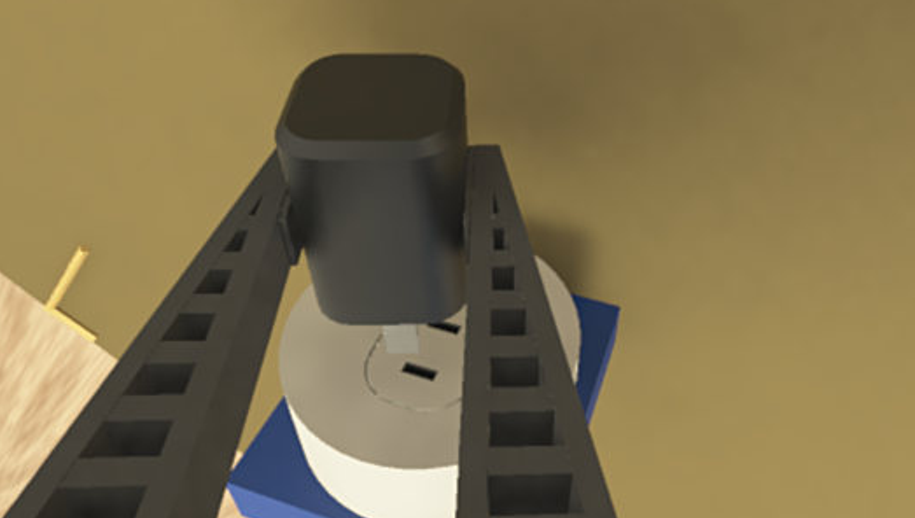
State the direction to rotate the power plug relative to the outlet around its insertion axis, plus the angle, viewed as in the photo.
clockwise, 20°

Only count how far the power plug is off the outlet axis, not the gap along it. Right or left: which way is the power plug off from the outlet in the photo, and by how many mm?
Left, 4.6 mm

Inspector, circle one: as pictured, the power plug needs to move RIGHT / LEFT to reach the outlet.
Right

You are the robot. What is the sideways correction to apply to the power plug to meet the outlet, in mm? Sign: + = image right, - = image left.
+4.6 mm
